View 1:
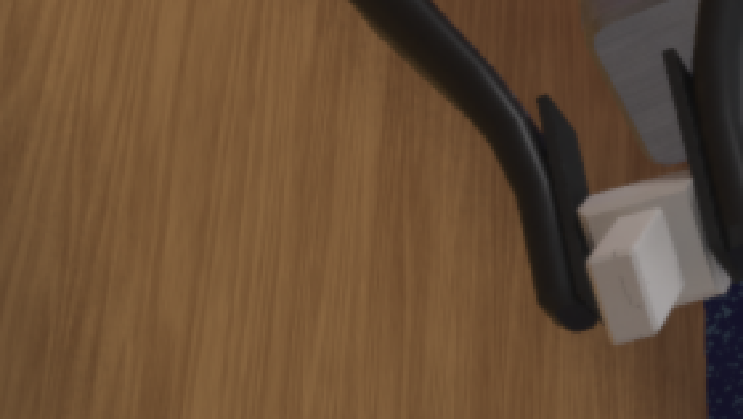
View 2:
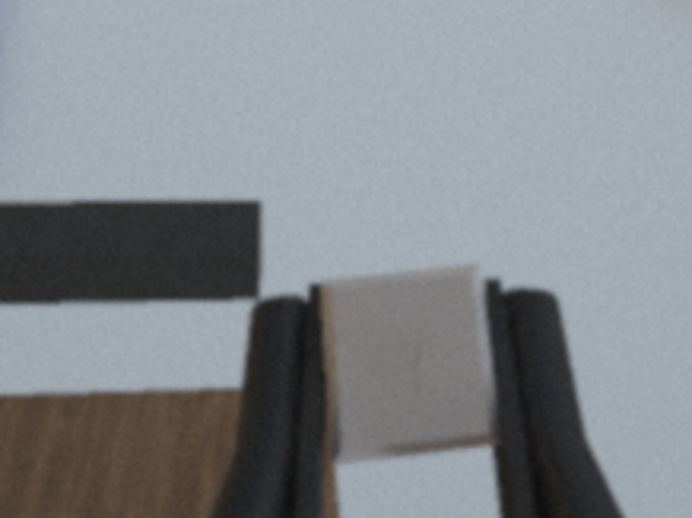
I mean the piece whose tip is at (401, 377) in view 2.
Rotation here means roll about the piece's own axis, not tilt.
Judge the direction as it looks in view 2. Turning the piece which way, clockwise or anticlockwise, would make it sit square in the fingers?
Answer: Clockwise

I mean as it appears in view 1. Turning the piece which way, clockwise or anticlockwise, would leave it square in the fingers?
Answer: Anticlockwise

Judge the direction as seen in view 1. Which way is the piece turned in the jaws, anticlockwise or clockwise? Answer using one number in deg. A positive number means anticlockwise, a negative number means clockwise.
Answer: -4
